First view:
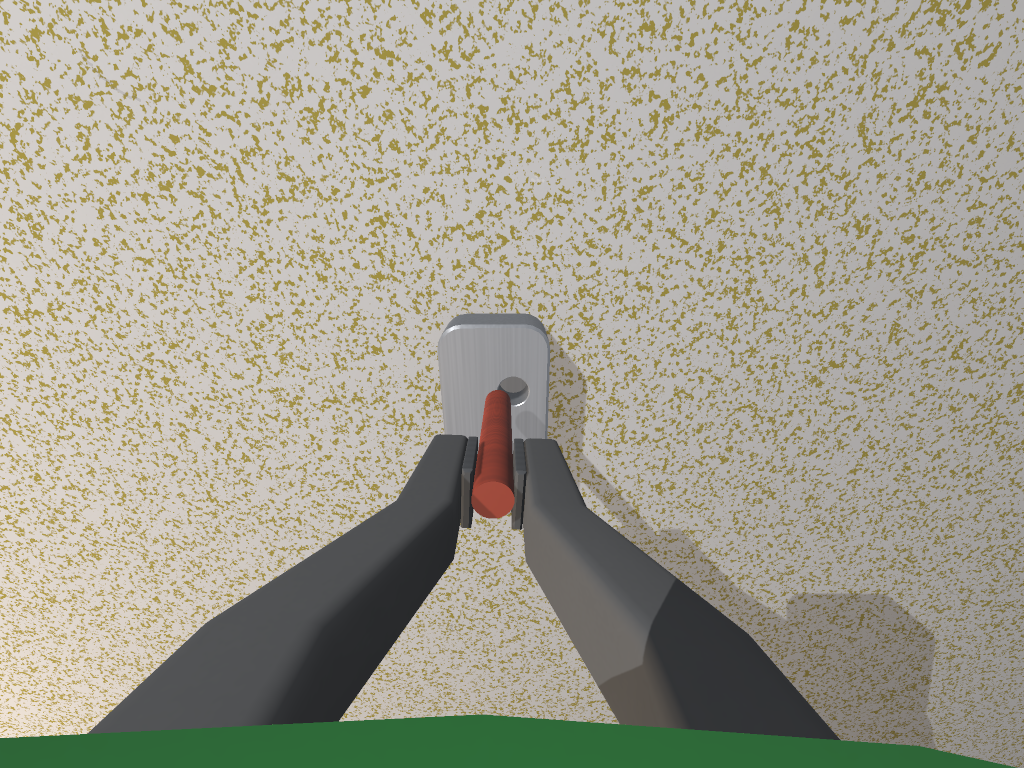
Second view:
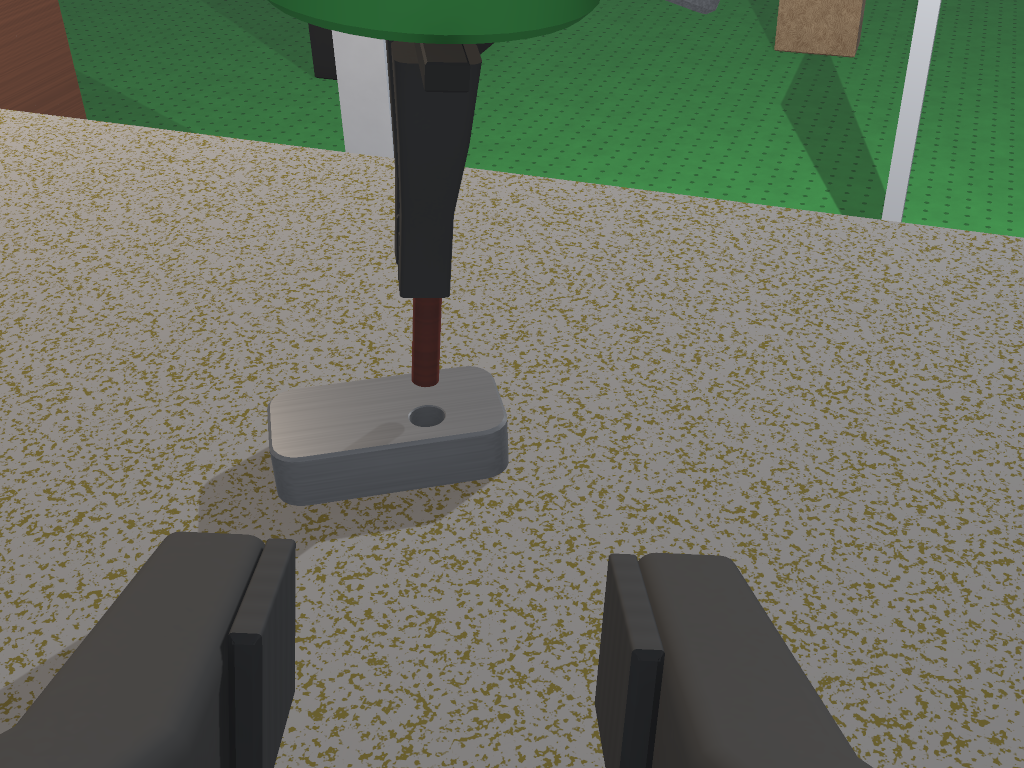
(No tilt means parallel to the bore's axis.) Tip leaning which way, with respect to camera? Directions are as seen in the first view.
Away from the camera.
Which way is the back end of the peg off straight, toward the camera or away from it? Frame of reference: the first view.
Toward the camera, by 5°.
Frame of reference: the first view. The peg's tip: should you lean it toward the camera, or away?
toward
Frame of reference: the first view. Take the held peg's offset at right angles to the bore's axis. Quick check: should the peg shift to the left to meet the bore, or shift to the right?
It should shift to the right.
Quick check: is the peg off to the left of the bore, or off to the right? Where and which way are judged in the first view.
It's off to the left.
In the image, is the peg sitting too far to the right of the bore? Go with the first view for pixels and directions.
No
